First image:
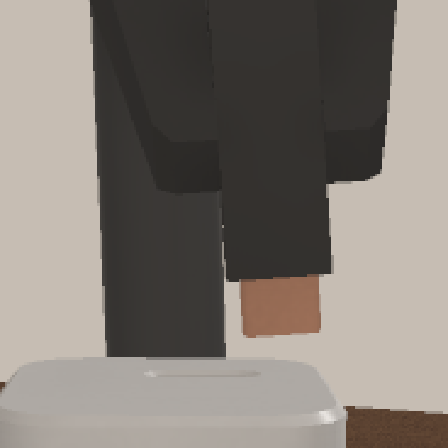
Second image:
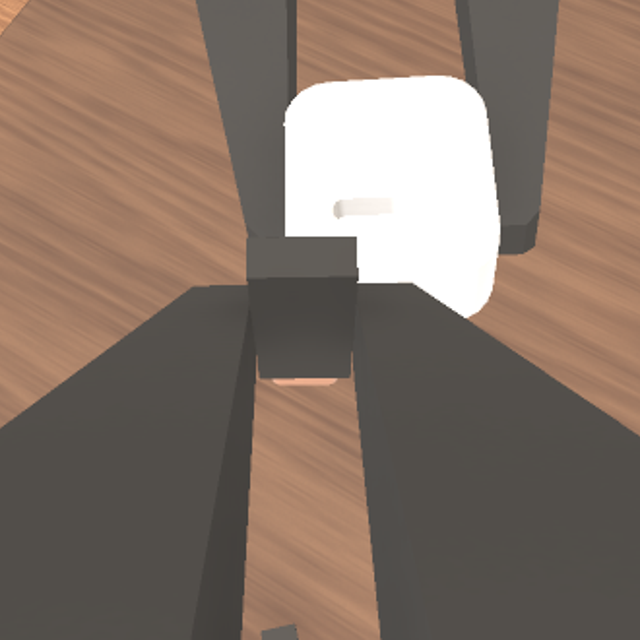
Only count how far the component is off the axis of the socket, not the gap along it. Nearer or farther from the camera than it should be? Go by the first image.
farther

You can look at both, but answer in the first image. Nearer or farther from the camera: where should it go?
nearer

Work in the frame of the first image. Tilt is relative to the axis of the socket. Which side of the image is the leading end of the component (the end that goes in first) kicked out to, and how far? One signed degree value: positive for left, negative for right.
-4°

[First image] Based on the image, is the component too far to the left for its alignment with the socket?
No

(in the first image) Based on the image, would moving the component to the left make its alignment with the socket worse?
No

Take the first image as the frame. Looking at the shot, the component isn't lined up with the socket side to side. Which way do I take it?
Left
